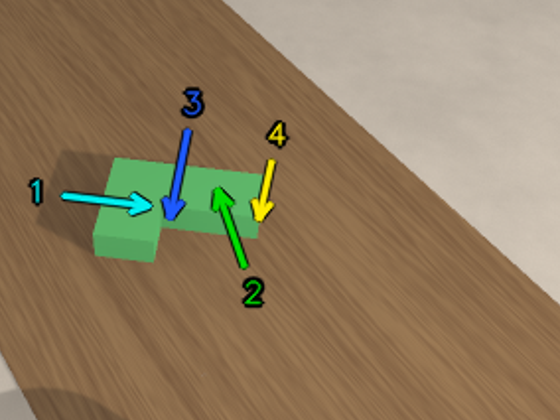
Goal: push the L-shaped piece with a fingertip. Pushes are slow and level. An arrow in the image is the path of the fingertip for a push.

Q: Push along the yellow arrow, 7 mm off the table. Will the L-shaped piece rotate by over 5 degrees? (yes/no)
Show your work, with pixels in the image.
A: The push goes from (271, 161) to (259, 218).
In the image, it goes mostly down.
The center of mass is at (172, 204).
The push's line passes right of the center of mass.
Pushing down, right of the center of mass, turns it clockwise.
Answer: yes
